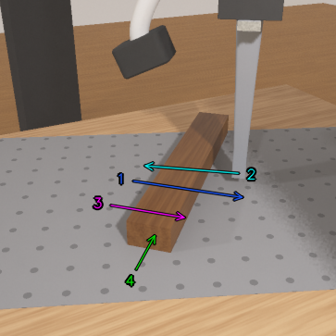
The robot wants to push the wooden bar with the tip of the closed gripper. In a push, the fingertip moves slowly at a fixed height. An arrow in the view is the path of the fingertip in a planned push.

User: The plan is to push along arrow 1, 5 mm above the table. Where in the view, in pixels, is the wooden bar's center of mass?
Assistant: [188, 166]

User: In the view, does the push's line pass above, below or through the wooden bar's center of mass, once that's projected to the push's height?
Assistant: Below it

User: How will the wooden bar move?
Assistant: It slides, and turns counterclockwise by about 35° (seen from above).
